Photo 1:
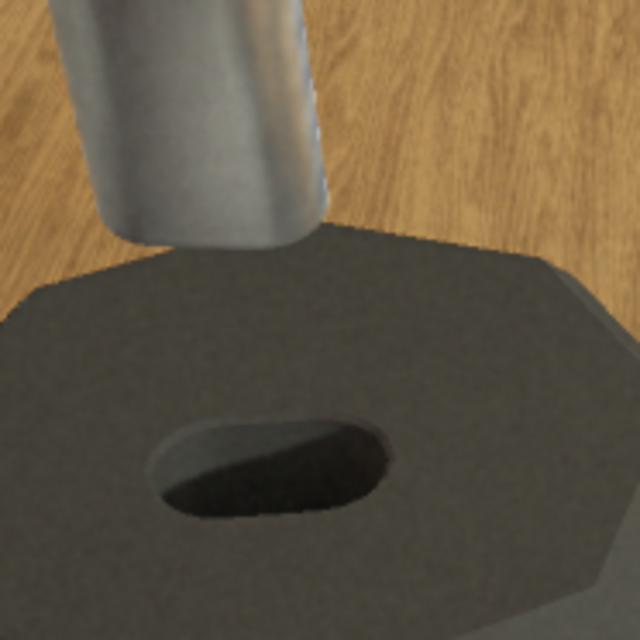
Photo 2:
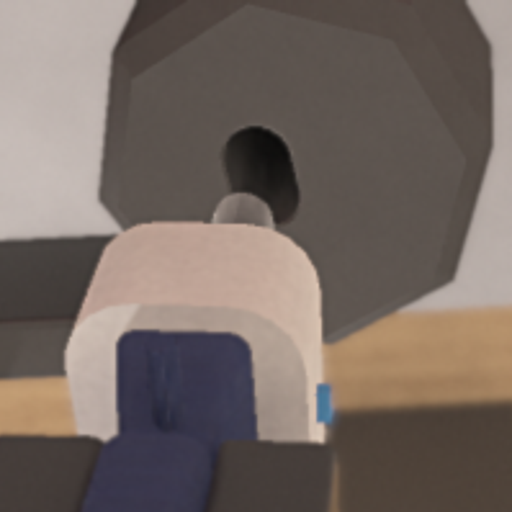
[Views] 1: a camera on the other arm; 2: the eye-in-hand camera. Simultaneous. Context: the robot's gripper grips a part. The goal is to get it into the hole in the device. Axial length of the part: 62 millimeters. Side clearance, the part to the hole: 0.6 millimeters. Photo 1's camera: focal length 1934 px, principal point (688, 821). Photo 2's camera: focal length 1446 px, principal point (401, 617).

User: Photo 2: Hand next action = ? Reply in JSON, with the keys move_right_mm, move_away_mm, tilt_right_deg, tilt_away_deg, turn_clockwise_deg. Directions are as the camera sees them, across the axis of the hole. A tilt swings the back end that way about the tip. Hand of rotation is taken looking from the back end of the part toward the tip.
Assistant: {"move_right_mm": 0.2, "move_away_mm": 0.3, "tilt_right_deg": 0, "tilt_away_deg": 0, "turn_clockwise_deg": -10}
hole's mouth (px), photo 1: (270, 462)
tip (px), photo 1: (214, 212)
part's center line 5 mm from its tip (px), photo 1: (189, 78)
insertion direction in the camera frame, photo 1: [-0.02, 0.65, 0.76]
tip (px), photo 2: (245, 237)
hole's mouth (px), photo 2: (261, 178)
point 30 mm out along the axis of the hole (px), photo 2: (215, 370)
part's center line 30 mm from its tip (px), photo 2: (192, 457)
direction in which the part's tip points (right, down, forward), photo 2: [0.04, -0.68, 0.73]
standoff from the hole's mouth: 11.1 mm
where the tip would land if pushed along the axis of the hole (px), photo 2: (260, 174)
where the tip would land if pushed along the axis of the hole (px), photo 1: (261, 463)
